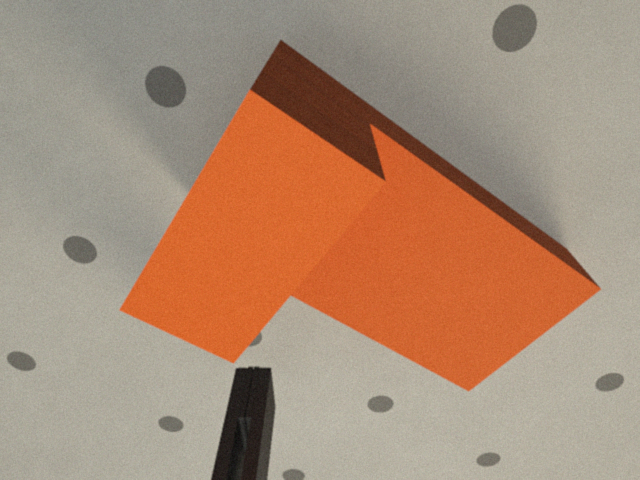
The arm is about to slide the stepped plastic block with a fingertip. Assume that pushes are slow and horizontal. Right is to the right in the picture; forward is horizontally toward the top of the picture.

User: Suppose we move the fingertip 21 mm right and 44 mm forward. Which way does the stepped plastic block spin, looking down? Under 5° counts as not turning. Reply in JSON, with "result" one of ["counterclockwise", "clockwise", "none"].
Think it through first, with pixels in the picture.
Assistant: The push goes from (256, 385) to (338, 246).
In the picture, it goes mostly up.
The center of mass is at (359, 233). Projected to the push's height, it's at (357, 222).
The push's line passes through the center of mass.
Pushing up, through the center of mass, slides it with almost no turn.
Answer: {"result": "none"}

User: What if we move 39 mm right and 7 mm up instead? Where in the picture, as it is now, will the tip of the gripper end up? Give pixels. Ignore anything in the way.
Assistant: (407, 409)

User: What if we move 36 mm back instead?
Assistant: (265, 466)

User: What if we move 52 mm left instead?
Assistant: (61, 384)

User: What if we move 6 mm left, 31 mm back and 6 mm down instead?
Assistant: (248, 439)
